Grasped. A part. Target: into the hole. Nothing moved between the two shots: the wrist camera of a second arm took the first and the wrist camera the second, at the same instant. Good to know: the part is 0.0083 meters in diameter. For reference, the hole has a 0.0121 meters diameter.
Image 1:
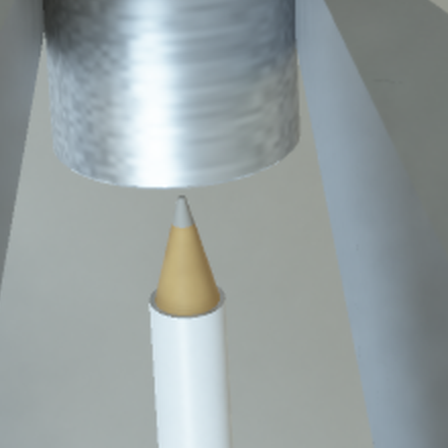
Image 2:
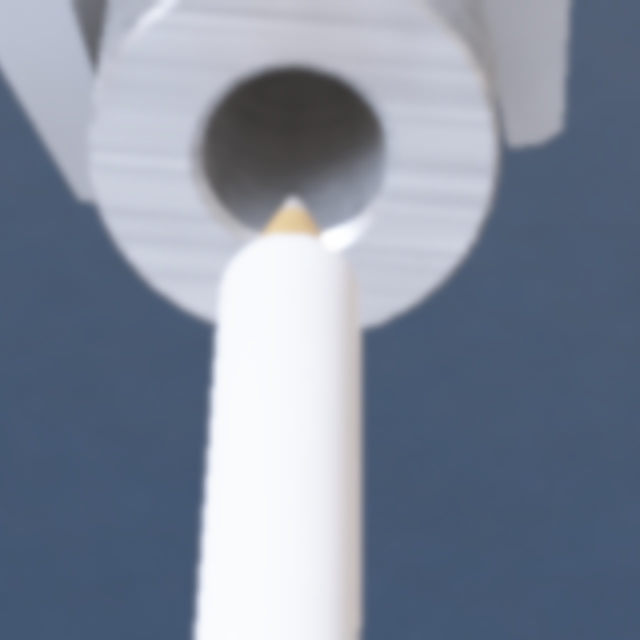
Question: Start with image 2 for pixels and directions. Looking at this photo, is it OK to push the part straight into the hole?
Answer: Yes. It's lined up and straight, so slide it straight in.
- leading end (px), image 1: (181, 196)
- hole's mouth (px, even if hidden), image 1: (176, 138)
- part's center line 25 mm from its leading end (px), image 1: (193, 411)
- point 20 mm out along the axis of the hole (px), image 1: (186, 313)
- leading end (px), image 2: (294, 203)
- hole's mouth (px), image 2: (294, 160)
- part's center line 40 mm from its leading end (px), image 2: (281, 569)
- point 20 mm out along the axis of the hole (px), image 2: (287, 320)
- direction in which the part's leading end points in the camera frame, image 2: [0.01, -0.68, 0.74]
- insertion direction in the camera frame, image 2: [0.02, -0.68, 0.74]
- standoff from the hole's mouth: 6.5 mm
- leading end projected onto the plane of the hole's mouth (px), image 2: (296, 154)
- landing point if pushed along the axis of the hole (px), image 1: (178, 139)
